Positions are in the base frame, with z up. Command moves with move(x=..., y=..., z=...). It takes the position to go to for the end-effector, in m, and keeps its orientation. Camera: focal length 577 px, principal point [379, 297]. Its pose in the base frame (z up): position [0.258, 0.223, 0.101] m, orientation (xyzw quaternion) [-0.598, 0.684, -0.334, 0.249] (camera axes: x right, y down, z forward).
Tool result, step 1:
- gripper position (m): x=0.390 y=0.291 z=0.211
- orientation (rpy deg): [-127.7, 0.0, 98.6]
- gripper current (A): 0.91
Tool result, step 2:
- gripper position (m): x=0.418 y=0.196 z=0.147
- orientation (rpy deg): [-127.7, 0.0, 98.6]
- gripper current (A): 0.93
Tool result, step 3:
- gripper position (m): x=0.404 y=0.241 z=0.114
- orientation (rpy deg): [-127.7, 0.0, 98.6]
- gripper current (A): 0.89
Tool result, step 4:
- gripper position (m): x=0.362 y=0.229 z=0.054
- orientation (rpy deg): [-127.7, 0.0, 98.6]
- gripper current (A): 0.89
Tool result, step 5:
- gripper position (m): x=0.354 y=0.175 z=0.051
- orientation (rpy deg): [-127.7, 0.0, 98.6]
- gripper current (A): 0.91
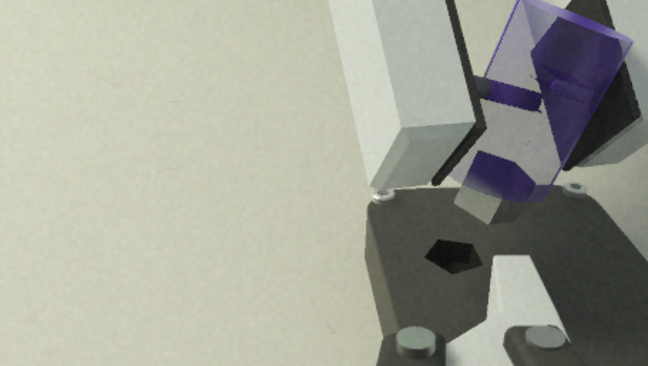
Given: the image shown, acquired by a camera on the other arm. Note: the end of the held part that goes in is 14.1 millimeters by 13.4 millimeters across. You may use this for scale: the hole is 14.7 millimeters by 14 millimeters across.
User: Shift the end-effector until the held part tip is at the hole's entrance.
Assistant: move(x=0.366, y=0.175, z=0.029)

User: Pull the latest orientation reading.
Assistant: [-127.7, 0.0, 98.6]
